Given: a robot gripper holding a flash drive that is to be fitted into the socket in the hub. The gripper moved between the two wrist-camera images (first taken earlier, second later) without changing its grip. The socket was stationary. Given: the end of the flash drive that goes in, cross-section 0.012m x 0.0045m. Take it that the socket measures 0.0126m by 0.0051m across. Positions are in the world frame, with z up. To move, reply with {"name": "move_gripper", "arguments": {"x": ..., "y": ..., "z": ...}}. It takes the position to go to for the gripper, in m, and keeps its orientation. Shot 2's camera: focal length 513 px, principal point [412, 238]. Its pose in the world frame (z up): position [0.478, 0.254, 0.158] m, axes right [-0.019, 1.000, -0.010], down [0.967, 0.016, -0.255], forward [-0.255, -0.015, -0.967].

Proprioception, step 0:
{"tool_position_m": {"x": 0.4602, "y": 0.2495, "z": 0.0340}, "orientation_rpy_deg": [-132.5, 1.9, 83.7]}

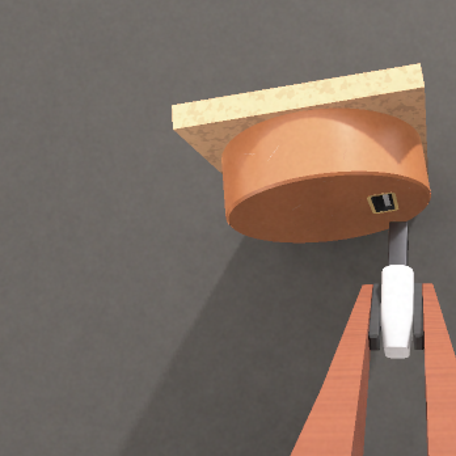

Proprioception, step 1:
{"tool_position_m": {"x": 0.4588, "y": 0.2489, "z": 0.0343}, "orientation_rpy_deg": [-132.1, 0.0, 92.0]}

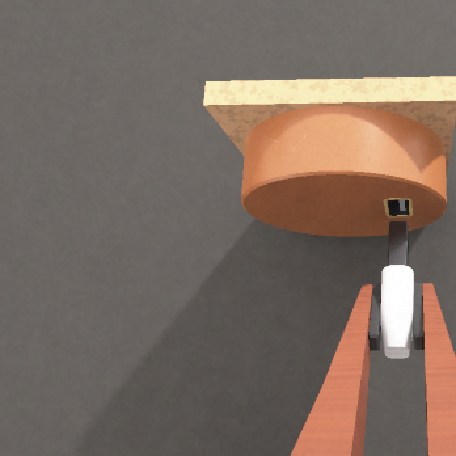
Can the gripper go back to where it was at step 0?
{"name": "move_gripper", "arguments": {"x": 0.4602, "y": 0.2495, "z": 0.0340}}
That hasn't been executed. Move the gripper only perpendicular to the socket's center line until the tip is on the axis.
{"name": "move_gripper", "arguments": {"x": 0.4588, "y": 0.2489, "z": 0.0377}}
